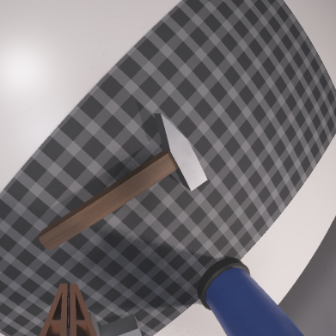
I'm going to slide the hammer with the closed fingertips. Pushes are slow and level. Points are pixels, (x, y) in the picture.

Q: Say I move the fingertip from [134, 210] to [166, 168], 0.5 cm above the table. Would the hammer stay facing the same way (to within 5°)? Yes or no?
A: No
